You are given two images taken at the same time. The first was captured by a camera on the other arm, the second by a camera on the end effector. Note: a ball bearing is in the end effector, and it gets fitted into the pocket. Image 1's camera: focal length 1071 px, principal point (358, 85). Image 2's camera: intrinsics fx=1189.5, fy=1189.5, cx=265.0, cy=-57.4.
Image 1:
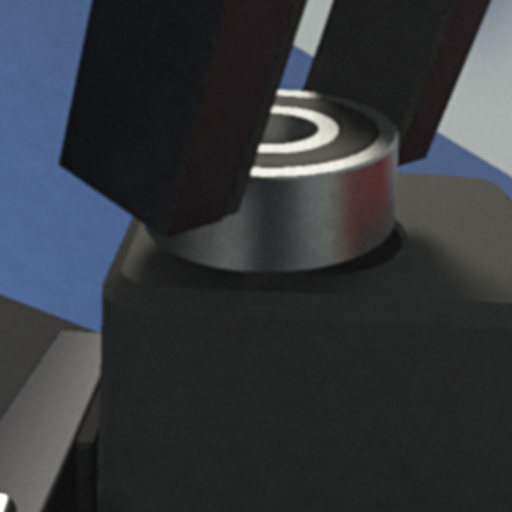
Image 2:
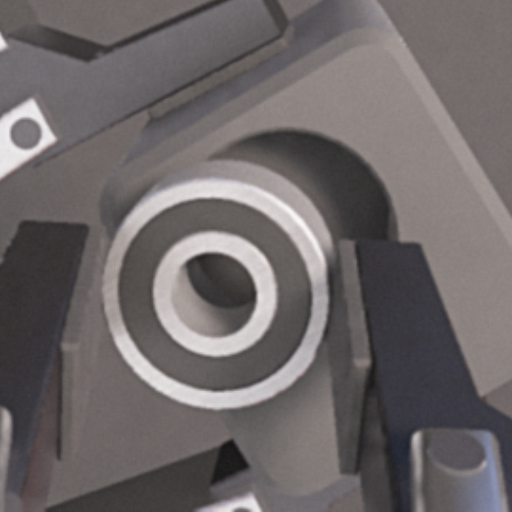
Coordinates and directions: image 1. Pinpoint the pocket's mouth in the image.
(284, 227)
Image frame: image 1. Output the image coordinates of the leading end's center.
(270, 213)
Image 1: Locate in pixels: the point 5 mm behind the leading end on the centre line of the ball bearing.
(270, 167)
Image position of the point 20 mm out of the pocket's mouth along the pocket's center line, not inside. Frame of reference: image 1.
(295, 45)
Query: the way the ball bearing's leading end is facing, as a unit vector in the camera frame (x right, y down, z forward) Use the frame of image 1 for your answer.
[-0.03, 0.95, 0.30]
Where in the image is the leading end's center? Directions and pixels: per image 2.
(227, 268)
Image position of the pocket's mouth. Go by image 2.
(286, 238)
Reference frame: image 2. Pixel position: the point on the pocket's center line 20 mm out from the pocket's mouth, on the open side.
(282, 296)
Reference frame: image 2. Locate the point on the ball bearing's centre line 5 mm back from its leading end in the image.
(220, 282)
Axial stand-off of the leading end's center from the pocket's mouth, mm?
4 mm
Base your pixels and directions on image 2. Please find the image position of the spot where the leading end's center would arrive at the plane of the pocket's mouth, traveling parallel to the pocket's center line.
(229, 257)
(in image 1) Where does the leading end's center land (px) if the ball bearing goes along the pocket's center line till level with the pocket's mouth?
(268, 251)
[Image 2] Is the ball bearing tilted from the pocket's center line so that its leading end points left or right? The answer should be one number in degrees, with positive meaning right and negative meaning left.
5
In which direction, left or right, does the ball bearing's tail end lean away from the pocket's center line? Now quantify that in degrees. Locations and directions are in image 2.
left, 5°
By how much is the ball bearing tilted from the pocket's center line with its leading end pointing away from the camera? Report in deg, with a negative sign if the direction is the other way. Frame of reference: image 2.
-1
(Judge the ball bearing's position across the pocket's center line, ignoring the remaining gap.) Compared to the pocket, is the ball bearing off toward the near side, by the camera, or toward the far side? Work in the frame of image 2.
Toward the far side, 3 mm.
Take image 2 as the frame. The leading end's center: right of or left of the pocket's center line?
left
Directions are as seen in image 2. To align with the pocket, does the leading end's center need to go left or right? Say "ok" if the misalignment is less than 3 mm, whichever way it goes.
right
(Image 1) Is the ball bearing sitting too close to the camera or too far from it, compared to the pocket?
Too close
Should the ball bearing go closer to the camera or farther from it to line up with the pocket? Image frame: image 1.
Farther
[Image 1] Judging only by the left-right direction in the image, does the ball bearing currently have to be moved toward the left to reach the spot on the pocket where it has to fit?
No
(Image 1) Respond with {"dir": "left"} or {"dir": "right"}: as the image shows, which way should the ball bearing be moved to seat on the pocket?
{"dir": "right"}
